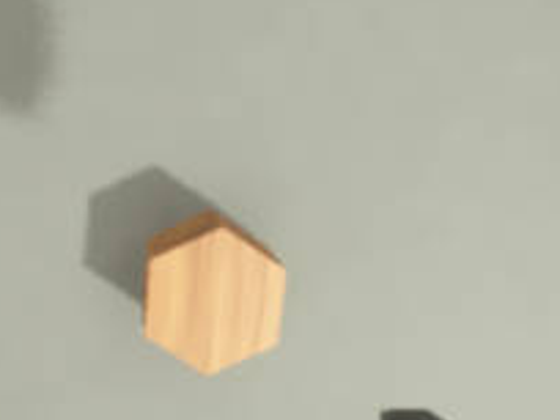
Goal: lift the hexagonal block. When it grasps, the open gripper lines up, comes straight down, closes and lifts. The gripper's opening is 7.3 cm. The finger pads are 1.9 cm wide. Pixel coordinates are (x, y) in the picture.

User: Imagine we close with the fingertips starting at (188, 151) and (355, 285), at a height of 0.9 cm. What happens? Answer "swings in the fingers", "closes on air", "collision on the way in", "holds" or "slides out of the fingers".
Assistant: slides out of the fingers
